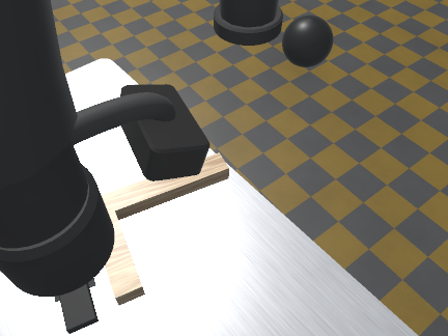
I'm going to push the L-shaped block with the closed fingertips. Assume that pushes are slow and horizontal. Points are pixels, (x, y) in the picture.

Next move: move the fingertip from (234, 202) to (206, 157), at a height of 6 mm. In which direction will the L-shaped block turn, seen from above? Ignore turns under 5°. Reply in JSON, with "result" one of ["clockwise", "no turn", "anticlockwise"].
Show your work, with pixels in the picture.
In the picture, it goes mostly up.
The center of mass is at (145, 211).
The push's line passes right of the center of mass.
Pushing up, right of the center of mass, turns it counterclockwise.
Answer: {"result": "anticlockwise"}
